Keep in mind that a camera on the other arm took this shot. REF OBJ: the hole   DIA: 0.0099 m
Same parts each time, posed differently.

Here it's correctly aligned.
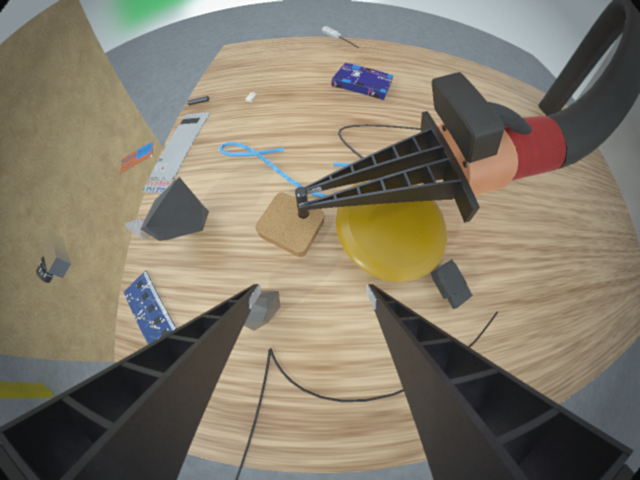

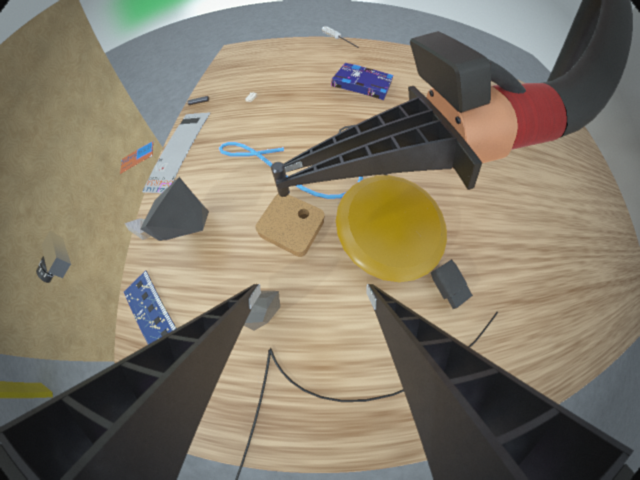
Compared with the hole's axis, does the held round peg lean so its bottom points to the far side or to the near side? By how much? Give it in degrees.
2.1° to the far side
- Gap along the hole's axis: 26.0 mm

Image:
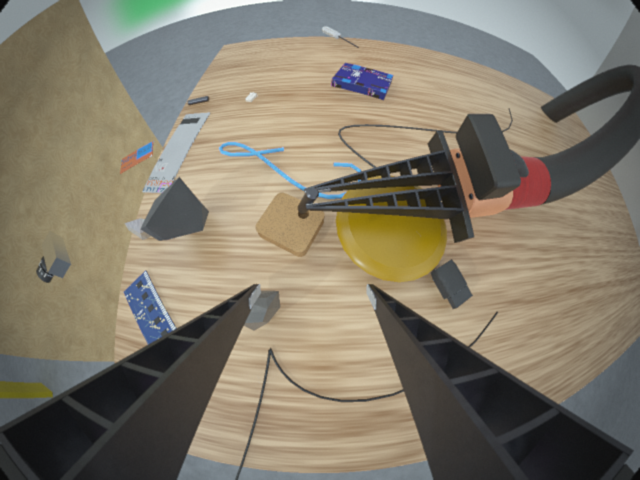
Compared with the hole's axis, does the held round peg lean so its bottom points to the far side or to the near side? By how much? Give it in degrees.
11.4° to the far side
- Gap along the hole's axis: 10.9 mm

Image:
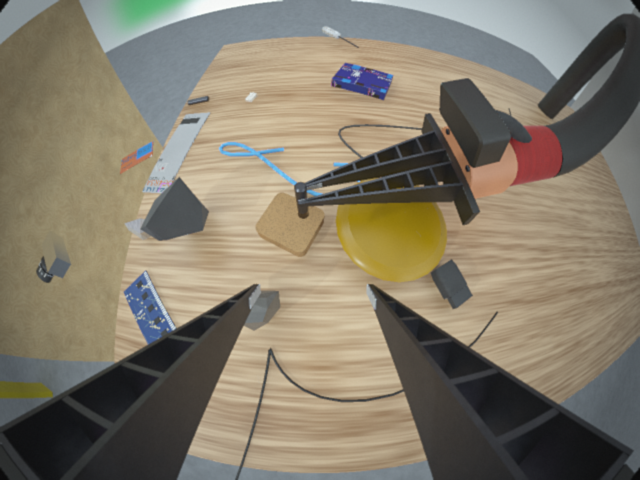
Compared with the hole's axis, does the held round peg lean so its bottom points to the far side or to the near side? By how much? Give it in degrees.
0.1° to the near side
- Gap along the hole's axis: 6.9 mm

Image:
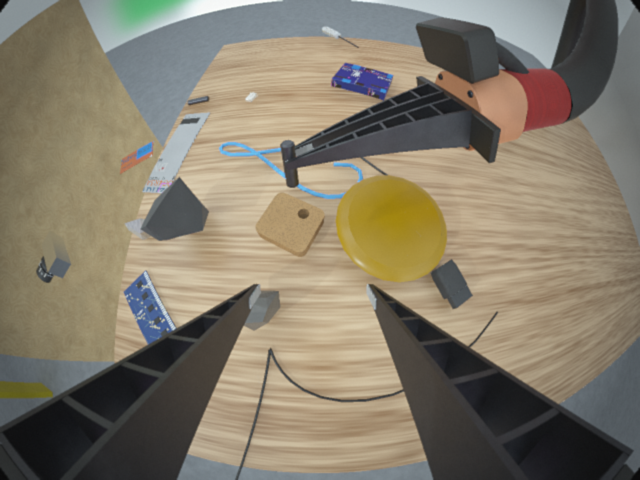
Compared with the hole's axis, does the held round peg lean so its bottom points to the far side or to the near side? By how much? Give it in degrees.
16.4° to the near side
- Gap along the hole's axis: 41.4 mm

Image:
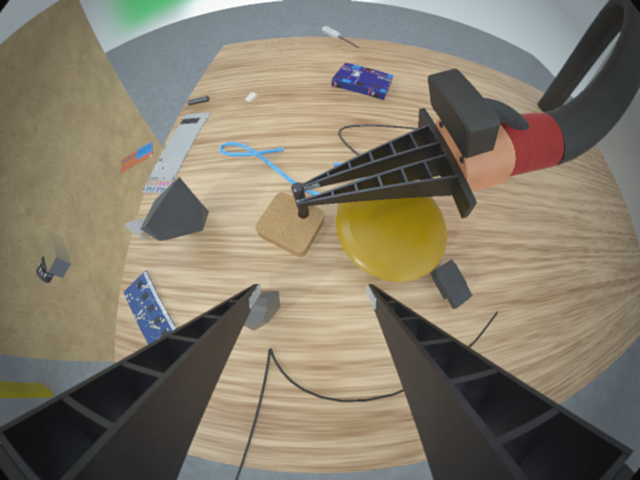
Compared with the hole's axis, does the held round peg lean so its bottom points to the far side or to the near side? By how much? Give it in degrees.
4.7° to the near side
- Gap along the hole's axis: 1.7 mm

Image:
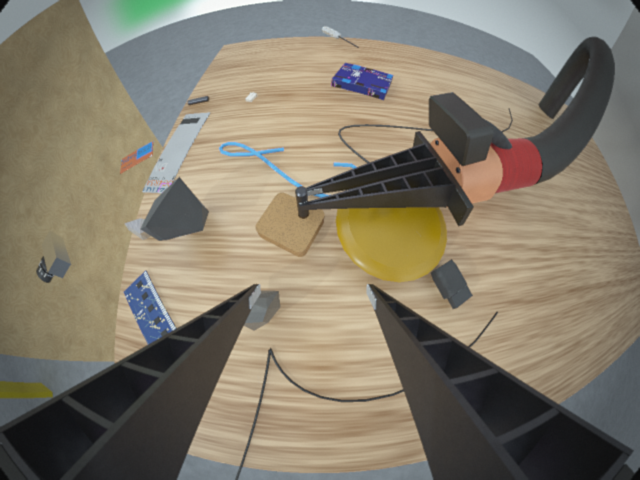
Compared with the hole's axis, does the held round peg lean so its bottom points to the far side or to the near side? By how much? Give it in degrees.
0.1° to the near side
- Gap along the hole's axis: 1.9 mm

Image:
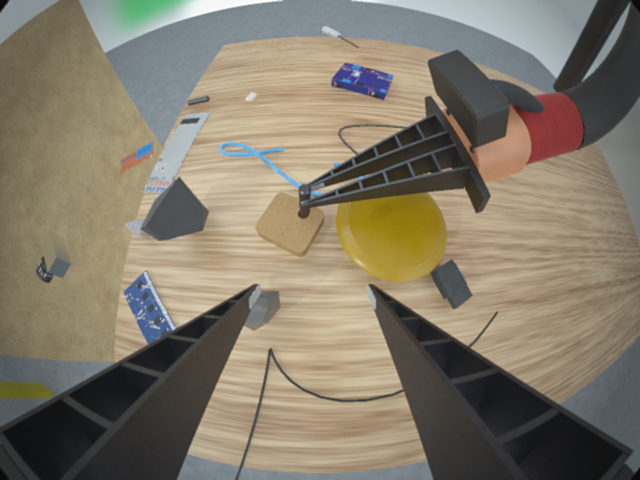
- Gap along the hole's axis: 5.1 mm
